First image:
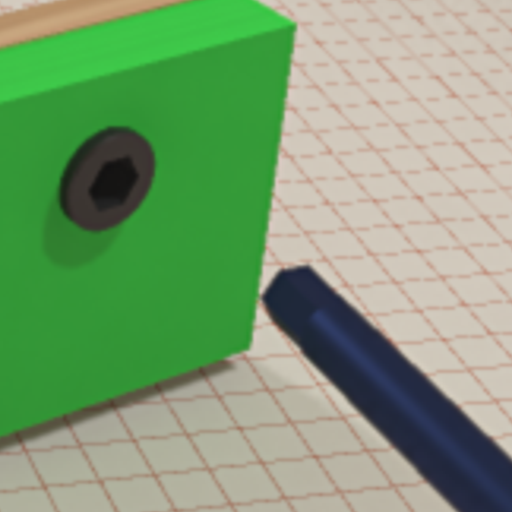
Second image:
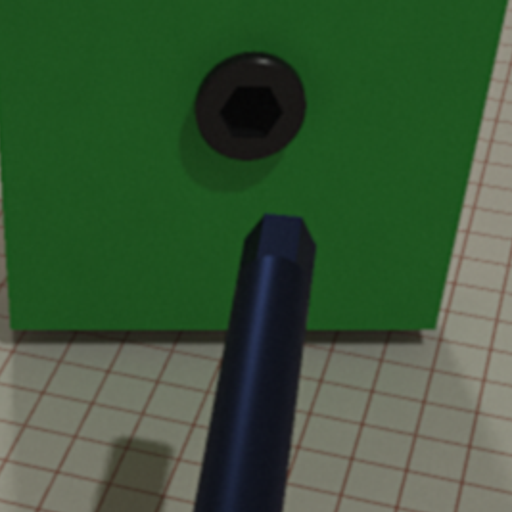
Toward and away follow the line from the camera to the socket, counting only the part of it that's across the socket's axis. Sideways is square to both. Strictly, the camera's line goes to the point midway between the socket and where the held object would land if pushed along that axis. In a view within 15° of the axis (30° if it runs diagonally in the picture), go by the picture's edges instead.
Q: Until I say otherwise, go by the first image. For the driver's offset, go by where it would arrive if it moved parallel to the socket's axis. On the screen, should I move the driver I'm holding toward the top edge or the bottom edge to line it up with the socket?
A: bottom
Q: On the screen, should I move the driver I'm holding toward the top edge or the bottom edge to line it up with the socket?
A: bottom
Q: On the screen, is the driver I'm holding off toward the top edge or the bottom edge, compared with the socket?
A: top
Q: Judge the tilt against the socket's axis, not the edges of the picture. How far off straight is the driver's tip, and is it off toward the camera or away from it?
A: 7.4°, away from the camera
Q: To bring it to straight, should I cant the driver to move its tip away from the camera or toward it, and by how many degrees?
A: Tip toward the camera, 7.4°
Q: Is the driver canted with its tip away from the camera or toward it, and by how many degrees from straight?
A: Tip away from the camera, 7.4°
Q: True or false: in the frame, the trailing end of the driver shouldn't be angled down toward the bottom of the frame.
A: True
